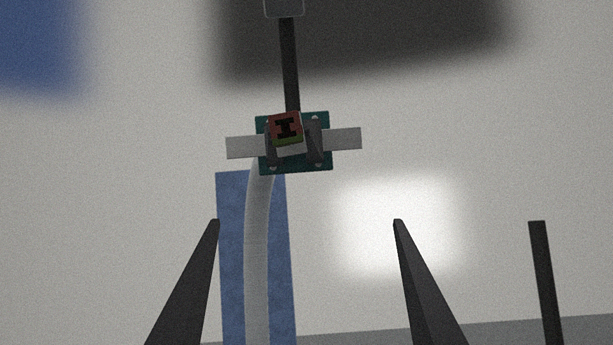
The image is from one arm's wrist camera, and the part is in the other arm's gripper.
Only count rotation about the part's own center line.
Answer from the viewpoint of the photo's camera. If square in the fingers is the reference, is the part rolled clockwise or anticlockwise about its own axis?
Anticlockwise
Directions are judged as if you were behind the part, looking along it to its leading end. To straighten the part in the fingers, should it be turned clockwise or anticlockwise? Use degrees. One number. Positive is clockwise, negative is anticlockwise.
-6
